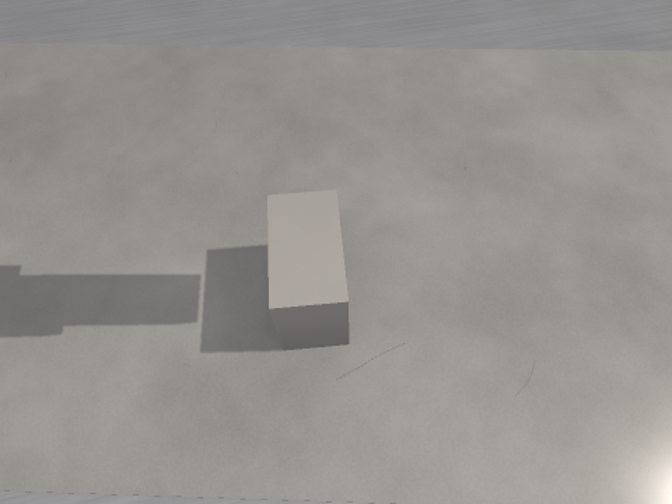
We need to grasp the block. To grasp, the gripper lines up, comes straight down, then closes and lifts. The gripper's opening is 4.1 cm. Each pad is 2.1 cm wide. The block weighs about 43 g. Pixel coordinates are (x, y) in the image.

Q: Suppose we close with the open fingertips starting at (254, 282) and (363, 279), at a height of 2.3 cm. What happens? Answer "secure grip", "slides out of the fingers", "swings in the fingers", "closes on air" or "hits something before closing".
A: secure grip
